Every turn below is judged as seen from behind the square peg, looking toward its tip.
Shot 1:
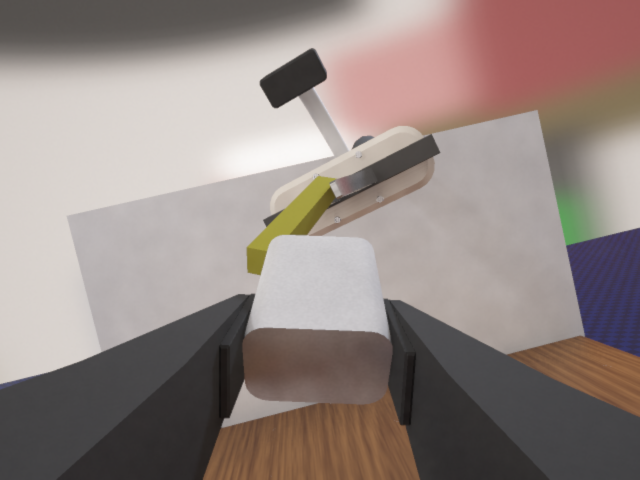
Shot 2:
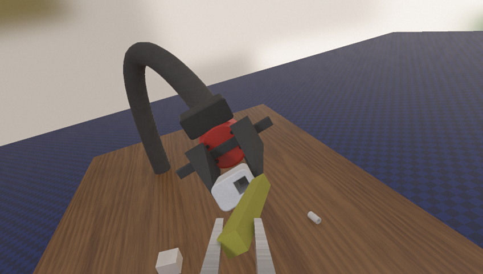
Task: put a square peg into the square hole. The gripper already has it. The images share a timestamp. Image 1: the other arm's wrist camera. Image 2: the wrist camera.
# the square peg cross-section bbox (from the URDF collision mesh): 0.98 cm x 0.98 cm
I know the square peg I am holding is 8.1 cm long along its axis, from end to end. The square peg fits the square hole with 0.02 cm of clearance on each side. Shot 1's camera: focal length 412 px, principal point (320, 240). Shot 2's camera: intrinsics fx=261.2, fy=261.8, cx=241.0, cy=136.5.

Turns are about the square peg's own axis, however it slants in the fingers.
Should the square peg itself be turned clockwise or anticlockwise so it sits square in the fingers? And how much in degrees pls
clockwise, 32°
